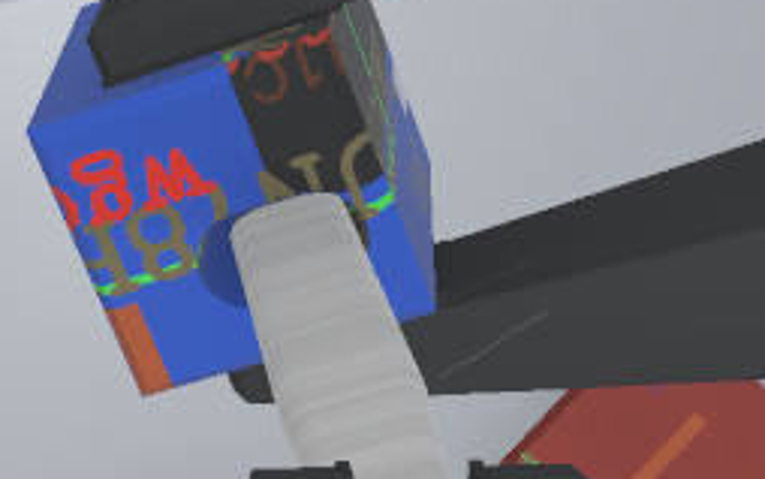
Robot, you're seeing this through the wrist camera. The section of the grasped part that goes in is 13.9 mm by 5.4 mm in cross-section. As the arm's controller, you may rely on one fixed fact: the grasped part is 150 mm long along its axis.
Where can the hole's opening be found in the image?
(282, 250)

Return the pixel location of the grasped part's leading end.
(284, 213)

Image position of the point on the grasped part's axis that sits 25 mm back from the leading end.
(312, 291)

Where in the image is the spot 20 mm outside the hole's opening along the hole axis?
(273, 325)

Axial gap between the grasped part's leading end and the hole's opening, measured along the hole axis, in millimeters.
0.9 mm

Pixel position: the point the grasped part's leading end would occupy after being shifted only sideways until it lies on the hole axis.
(281, 253)

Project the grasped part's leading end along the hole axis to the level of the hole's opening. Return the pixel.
(284, 210)

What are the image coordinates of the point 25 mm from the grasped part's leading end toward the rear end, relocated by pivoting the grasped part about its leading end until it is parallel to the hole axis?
(273, 306)

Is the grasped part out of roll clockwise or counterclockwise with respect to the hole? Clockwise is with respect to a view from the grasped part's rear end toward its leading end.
Clockwise

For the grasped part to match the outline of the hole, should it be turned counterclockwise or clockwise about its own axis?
Counterclockwise

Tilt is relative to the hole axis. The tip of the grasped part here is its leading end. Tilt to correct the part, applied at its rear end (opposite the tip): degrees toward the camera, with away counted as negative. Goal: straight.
-5°

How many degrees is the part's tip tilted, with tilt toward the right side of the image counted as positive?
-9°

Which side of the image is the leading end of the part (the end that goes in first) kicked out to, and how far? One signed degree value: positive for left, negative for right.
9°

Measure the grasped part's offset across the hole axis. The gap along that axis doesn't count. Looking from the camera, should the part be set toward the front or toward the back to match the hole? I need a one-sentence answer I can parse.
It should be set toward the back.

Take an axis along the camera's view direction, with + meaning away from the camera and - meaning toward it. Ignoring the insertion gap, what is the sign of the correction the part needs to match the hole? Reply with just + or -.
+
